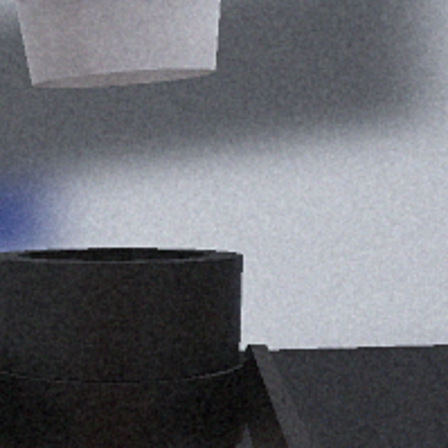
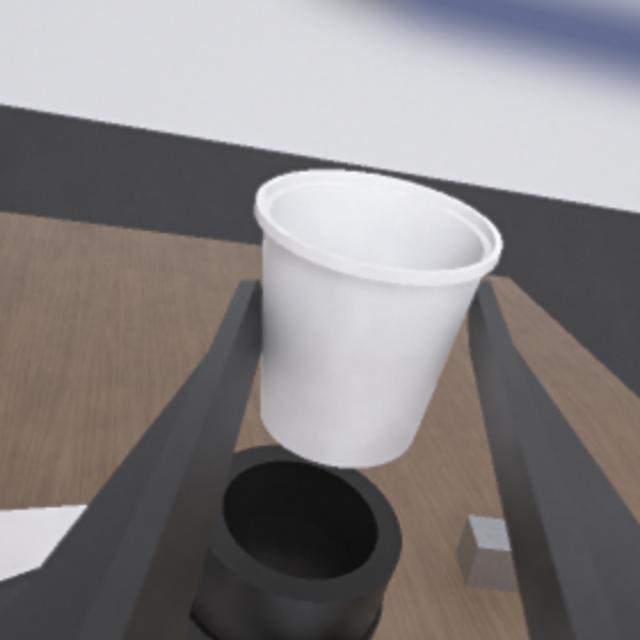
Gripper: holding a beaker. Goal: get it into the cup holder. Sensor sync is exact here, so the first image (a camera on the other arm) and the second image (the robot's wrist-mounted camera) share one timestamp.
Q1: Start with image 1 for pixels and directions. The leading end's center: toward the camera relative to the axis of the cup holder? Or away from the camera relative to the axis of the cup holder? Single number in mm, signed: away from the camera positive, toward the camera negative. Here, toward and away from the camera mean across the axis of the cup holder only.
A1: -1.7
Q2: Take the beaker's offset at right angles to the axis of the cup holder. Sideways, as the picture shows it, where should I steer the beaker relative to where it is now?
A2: Further left
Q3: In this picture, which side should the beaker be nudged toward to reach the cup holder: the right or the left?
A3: It should be nudged toward the left.
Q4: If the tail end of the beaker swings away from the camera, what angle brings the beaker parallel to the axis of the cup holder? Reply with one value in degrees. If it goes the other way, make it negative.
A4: 5
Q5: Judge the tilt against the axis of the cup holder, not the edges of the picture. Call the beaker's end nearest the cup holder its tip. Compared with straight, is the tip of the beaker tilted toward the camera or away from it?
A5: The tip is tilted 5° away from the camera.
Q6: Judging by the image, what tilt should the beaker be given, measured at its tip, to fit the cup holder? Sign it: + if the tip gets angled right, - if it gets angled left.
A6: -4°
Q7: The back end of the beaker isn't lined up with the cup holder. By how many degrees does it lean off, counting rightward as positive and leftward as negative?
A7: -4°
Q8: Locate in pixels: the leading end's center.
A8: (123, 79)
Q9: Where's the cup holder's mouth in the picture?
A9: (114, 254)
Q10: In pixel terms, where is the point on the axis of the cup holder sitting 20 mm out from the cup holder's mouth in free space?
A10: (113, 137)
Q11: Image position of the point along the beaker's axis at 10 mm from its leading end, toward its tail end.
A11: (119, 14)
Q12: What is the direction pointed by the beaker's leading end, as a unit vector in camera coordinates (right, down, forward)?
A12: [0.07, 0.95, 0.29]
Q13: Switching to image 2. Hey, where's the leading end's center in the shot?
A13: (338, 415)
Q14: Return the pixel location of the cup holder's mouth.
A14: (301, 515)
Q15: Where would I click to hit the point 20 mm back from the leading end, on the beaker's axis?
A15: (356, 328)
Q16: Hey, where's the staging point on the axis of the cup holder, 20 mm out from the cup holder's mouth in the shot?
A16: (326, 443)
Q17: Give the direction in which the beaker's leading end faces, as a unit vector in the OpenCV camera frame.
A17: [-0.19, 0.87, 0.46]
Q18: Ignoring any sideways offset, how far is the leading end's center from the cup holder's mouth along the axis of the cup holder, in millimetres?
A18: 29.2 mm
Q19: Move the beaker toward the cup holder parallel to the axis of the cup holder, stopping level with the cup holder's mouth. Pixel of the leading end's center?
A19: (300, 523)
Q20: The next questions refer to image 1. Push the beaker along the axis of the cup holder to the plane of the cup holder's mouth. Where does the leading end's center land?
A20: (123, 254)
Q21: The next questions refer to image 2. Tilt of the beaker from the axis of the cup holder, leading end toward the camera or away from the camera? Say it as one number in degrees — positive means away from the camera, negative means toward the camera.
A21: 1
